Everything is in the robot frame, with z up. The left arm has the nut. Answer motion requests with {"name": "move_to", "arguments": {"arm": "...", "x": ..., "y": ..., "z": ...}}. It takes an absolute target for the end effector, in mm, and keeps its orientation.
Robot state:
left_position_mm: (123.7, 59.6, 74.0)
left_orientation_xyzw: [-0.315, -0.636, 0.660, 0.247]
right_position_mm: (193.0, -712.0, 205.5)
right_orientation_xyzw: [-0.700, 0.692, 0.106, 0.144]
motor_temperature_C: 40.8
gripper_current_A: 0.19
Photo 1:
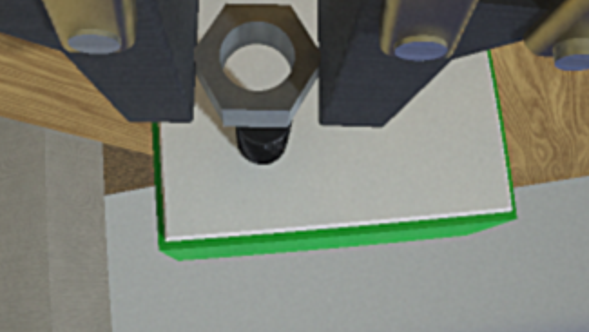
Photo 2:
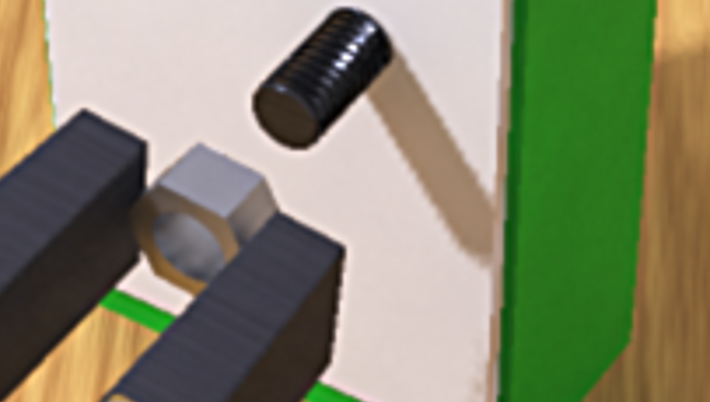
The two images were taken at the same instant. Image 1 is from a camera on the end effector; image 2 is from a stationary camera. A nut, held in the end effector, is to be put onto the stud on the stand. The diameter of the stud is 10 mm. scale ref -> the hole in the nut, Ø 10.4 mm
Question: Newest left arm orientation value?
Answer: [-0.315, -0.636, 0.660, 0.247]
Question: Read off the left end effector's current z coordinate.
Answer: 74.0 mm
